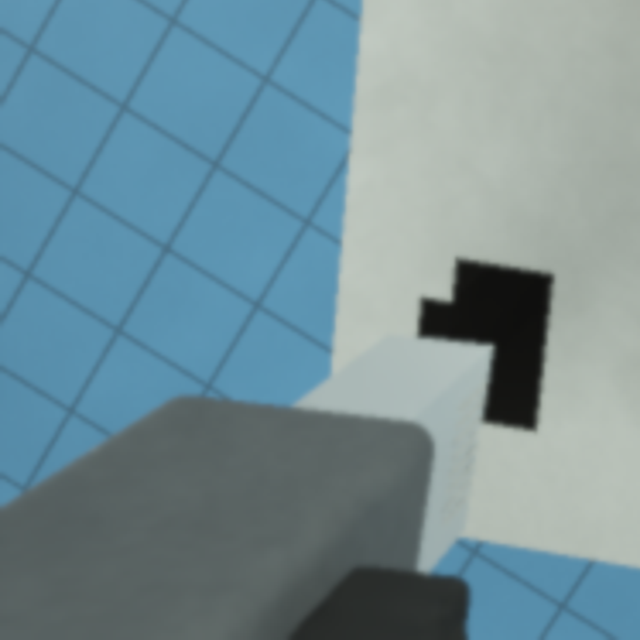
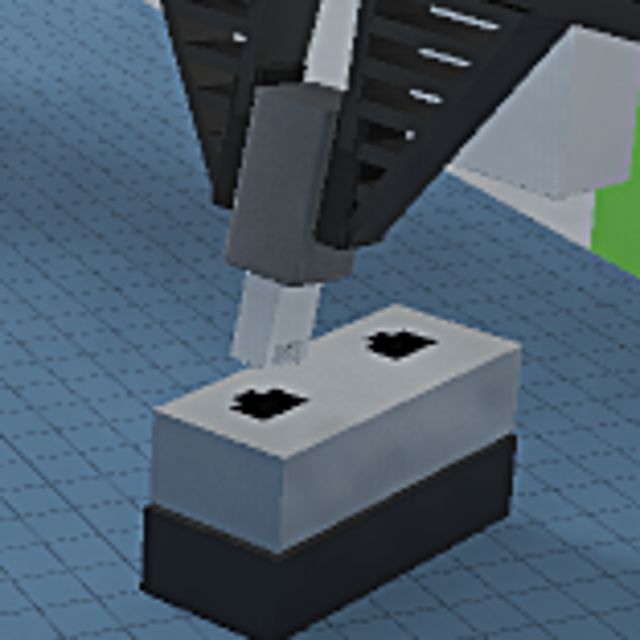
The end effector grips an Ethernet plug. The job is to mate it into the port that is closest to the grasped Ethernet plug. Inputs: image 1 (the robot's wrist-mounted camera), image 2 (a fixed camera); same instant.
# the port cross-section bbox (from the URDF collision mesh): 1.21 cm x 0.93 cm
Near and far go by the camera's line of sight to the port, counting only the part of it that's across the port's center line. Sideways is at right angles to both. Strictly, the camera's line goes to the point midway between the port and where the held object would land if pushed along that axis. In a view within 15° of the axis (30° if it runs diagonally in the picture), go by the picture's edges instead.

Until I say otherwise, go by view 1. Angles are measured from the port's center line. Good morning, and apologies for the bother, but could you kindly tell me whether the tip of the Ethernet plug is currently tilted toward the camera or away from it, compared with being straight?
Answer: Away
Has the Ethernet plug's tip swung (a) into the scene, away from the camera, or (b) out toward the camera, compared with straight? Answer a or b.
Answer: a
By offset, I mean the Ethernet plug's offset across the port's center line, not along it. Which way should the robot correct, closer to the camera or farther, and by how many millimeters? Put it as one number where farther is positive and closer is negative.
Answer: -0.9 mm
